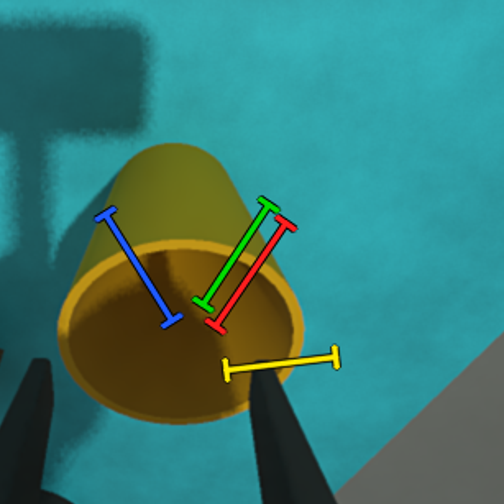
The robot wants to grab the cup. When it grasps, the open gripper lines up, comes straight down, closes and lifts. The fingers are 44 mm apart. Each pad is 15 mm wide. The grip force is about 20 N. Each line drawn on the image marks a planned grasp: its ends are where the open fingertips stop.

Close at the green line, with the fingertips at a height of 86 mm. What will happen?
It's held firmly, and lifts cleanly.
